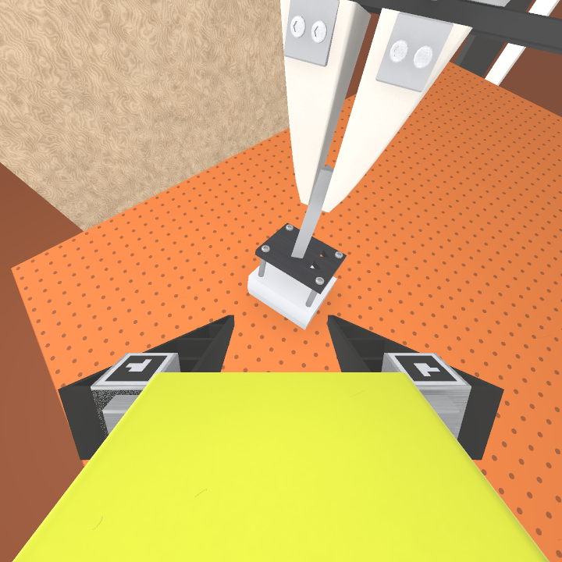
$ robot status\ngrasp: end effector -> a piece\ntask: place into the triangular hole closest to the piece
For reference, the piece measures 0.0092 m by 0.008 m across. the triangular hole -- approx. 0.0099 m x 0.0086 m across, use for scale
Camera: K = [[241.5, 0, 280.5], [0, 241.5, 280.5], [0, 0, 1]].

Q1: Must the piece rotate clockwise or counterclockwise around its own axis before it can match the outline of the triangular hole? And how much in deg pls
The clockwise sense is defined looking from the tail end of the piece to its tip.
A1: Unclear from this view: probably between 6° clockwise and 24° counterclockwise. I'd look again from closer, or from another side.

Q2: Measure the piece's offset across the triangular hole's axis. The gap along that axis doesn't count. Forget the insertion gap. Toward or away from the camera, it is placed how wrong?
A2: Too much toward the camera

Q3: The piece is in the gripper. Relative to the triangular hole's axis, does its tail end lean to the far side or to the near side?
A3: Near side

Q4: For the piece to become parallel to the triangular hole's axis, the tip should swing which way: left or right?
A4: Right
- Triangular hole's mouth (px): (294, 254)
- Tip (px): (296, 255)
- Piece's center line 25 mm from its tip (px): (305, 231)
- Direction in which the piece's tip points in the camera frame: [-0.19, 0.57, 0.80]
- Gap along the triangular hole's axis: 3.1 mm
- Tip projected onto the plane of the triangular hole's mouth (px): (295, 258)
